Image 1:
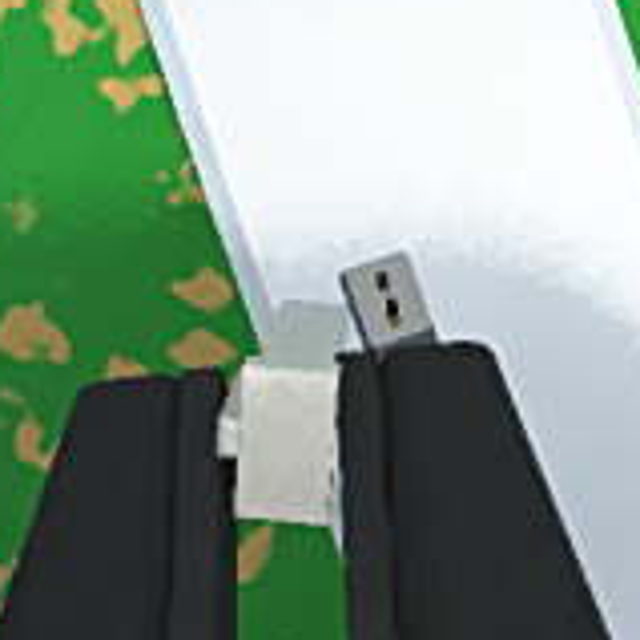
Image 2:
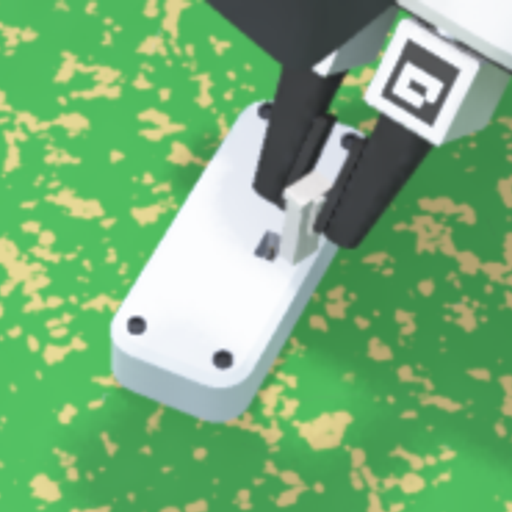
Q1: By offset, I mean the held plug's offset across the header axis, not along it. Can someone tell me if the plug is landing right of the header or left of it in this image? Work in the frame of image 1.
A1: It's landing left of it.
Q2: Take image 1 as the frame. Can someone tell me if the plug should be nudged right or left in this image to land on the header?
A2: It should be nudged right.
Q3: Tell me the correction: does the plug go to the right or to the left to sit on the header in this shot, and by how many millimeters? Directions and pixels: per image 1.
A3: To the right, 5.2 millimeters
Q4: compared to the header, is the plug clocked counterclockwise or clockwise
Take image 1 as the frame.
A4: clockwise
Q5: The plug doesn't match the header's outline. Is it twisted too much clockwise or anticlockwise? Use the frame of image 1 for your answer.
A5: clockwise
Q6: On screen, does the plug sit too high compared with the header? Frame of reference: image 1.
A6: No
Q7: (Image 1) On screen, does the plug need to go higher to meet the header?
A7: Yes
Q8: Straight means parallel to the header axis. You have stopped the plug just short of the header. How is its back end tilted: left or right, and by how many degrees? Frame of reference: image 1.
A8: Left, 3°
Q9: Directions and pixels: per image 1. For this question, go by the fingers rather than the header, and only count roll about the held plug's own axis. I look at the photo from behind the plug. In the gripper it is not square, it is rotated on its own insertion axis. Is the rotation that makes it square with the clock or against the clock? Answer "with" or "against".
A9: against
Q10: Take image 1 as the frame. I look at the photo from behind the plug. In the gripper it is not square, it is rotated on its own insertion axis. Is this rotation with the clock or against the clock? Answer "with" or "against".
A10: with
